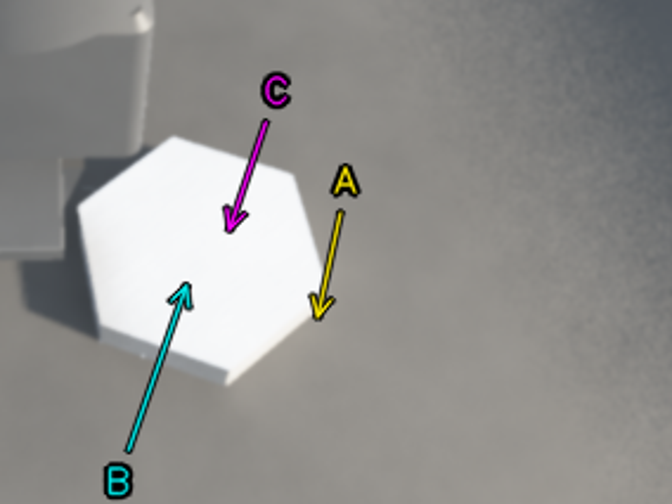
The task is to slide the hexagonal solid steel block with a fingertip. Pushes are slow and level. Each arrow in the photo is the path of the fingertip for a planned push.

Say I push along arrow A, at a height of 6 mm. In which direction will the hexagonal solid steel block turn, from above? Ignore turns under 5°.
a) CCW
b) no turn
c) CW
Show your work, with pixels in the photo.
The push goes from (340, 212) to (317, 316).
In the photo, it goes mostly down.
The center of mass is at (197, 256).
The push's line passes right of the center of mass.
Pushing down, right of the center of mass, turns it clockwise.
Answer: c
